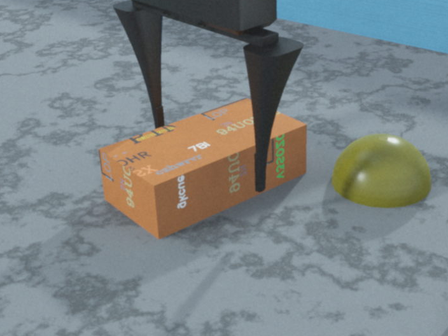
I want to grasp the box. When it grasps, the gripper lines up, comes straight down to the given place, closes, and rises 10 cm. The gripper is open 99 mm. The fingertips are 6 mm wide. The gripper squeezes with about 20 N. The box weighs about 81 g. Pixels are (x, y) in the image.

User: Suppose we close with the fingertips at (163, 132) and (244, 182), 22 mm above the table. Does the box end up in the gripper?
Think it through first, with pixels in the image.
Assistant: Way in: clear.
The fingers overlap it by 17 mm from their tips.
Width at the pads: 65 mm
Once gripped, the pads press on it head-on.
Weight: about 81 g
Center of mass: (206, 161), 0 mm horizontally from the middle of where it's gripped
The pads can hold that.
Answer: Yes
